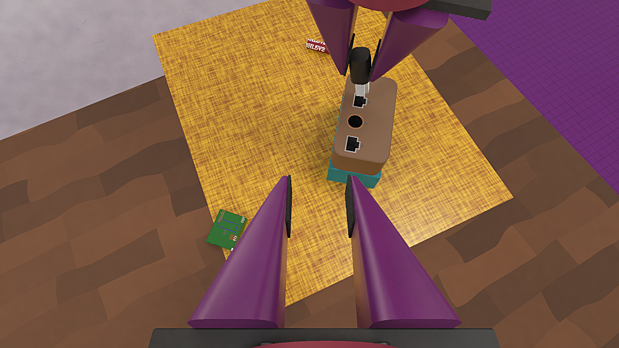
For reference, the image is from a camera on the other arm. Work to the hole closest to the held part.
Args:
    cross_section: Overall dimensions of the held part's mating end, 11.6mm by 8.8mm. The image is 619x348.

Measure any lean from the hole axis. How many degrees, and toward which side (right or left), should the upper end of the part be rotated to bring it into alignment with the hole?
12° to the right
